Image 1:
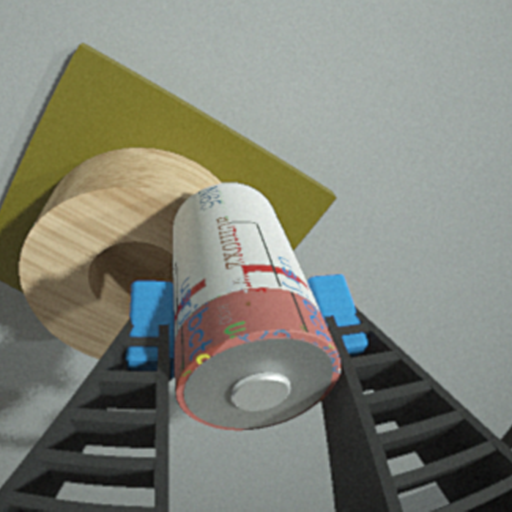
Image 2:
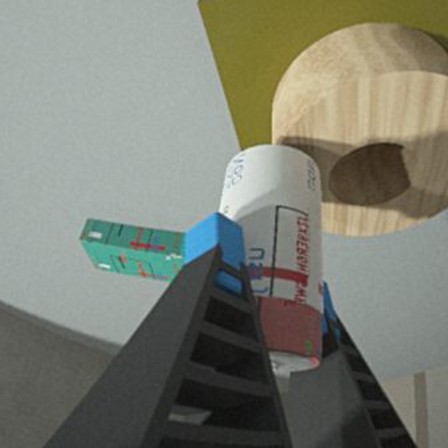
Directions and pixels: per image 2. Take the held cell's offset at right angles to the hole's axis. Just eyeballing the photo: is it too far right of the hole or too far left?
It's too far left.

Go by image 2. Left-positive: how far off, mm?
29.2 mm

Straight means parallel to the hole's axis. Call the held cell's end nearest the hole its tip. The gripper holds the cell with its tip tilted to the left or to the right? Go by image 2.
The tip is tilted to the right.

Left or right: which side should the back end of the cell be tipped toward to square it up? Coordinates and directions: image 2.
Right

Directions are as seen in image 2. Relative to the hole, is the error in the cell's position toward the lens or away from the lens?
Toward the lens

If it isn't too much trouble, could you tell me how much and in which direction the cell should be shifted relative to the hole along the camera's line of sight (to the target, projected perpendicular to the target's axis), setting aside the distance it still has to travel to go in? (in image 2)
11.0 mm away from the camera
